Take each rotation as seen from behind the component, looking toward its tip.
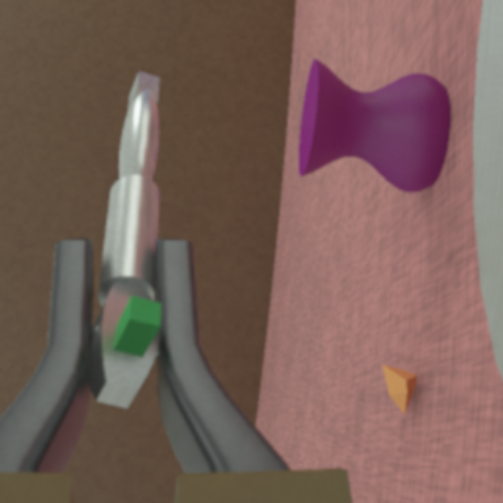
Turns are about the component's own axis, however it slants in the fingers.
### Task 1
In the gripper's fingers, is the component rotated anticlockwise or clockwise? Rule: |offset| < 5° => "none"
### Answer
clockwise
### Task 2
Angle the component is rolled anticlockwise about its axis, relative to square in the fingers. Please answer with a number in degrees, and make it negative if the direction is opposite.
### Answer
-18
